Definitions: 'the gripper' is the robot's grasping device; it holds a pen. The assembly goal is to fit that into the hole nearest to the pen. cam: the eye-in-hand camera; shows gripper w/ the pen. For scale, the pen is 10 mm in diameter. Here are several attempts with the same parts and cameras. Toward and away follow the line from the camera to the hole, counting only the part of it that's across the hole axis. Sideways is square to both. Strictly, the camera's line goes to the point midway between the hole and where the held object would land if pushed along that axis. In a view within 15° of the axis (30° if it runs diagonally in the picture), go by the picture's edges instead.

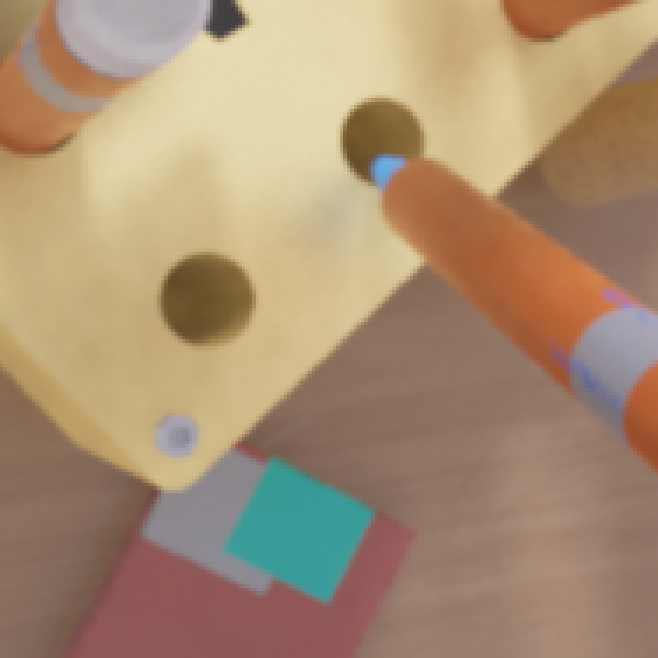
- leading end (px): (373, 160)
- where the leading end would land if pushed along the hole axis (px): (372, 160)
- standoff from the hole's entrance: 0.3 mm

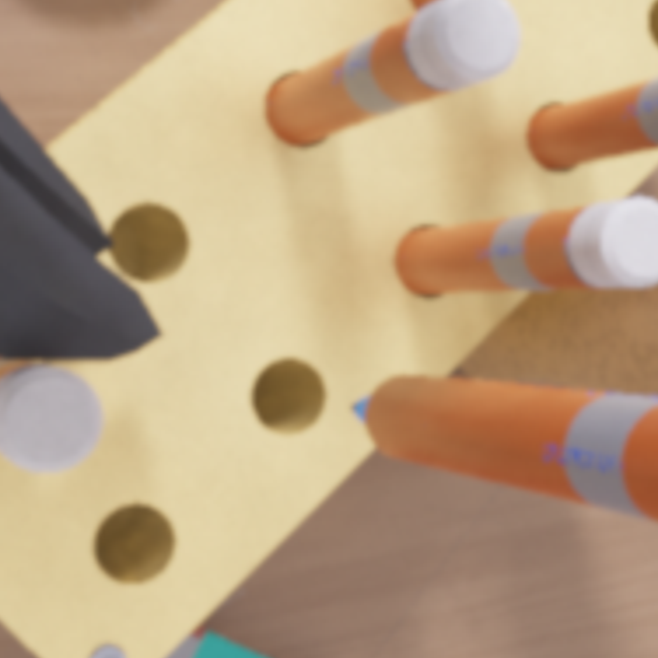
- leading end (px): (354, 407)
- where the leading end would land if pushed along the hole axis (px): (288, 396)
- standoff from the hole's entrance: 29.6 mm

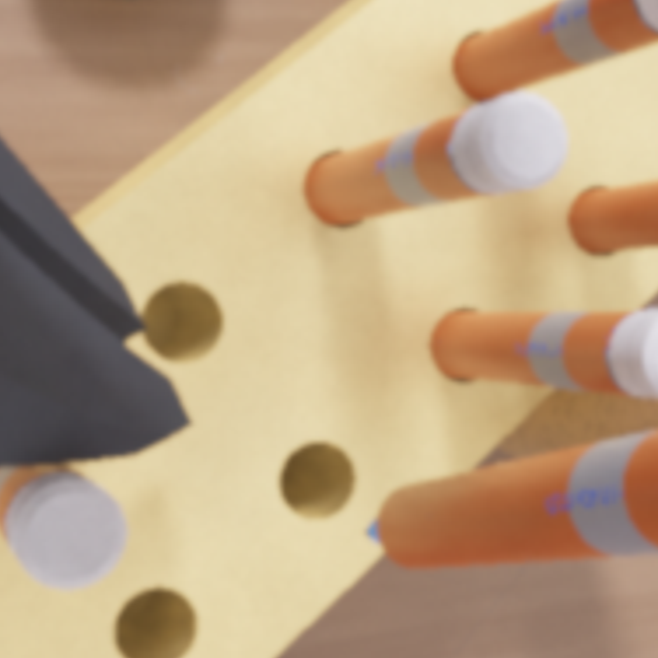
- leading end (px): (368, 532)
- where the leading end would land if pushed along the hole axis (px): (313, 509)
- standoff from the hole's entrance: 25.3 mm
